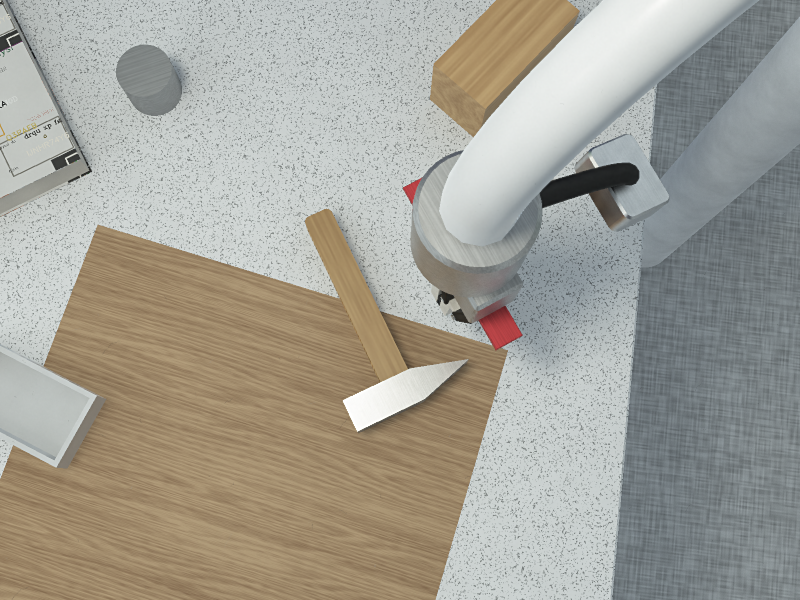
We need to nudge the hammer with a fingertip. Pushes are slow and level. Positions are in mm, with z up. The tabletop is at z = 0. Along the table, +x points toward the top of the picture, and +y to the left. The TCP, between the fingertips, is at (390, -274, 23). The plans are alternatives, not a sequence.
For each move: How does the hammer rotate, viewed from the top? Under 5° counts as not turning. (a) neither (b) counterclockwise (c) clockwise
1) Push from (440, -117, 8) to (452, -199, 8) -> c
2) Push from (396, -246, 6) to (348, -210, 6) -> b
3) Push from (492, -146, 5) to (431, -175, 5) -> a
